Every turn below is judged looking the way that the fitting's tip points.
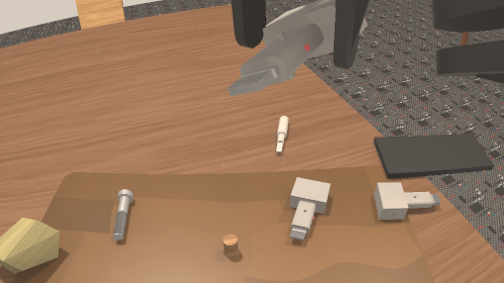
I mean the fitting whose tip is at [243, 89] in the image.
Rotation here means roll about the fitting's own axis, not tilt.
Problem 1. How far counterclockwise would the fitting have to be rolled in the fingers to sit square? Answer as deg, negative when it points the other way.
26.1

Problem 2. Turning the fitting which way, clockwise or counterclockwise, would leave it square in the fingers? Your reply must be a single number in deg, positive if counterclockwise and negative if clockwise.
26.1
